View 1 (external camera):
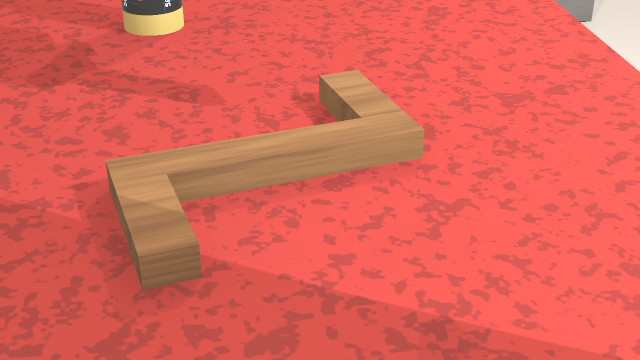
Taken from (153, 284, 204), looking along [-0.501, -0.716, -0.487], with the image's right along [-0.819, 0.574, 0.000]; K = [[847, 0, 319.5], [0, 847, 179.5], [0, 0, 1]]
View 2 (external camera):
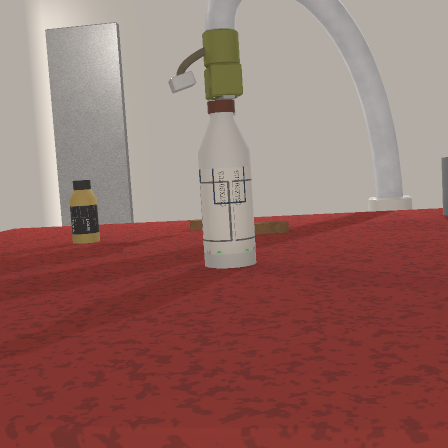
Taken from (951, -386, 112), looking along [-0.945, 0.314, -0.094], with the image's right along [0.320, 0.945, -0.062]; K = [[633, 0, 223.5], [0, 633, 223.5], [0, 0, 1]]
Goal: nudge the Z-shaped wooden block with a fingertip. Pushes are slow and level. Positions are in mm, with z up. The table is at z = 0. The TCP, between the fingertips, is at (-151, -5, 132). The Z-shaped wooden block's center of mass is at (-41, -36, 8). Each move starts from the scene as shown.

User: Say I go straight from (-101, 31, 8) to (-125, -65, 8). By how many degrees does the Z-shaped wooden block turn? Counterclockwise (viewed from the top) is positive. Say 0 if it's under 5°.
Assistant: 31

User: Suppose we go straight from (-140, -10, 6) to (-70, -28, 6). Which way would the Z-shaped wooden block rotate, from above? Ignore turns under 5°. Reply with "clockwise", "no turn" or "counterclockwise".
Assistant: no turn

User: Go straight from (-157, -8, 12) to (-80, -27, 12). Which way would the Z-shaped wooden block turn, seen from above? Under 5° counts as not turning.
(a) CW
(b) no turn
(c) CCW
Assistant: b

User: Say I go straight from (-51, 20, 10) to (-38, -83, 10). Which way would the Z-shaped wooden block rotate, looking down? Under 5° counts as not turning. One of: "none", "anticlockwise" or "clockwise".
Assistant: anticlockwise

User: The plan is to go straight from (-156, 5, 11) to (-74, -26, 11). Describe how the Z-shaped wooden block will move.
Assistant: It slides along with almost no turn.

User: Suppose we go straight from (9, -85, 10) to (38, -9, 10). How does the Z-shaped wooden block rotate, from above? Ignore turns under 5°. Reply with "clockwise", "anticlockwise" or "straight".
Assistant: anticlockwise
